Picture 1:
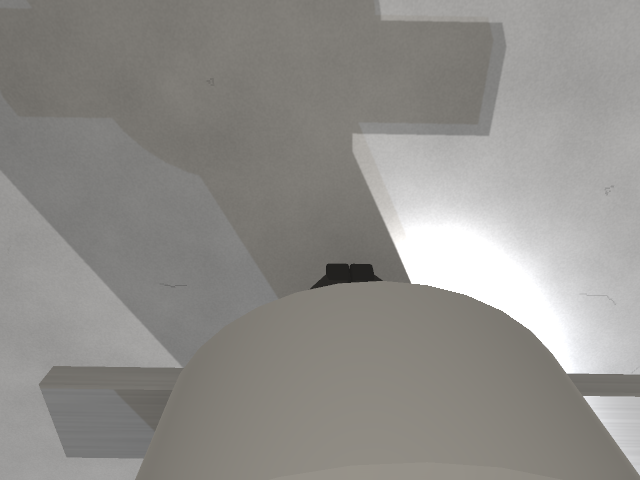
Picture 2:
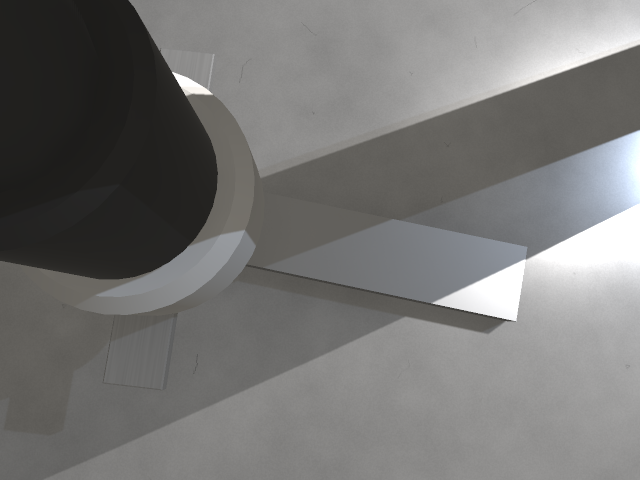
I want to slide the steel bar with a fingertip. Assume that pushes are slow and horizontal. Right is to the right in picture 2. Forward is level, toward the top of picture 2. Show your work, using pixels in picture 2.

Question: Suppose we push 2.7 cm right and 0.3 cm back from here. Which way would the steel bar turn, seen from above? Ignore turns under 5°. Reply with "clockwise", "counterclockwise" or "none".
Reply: Center of mass: [376, 255]
Path: [195, 234] to [252, 241]
The line of the push goes through the center of mass.
That leaves almost no lever to turn it.
Answer: none
